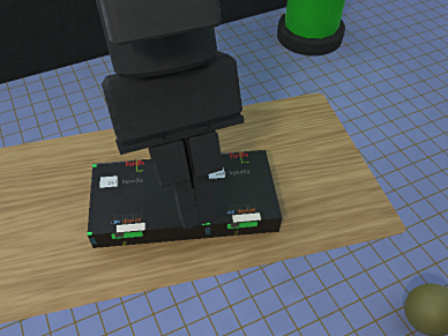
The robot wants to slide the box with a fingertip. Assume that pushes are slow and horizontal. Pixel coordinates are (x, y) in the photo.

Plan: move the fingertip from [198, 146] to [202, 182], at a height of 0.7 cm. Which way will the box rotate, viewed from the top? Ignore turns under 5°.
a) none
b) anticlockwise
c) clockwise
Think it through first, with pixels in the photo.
In the photo, it goes mostly down.
The center of mass is at [183, 196].
The push's line passes right of the center of mass.
Pushing down, right of the center of mass, turns it clockwise.
Answer: c
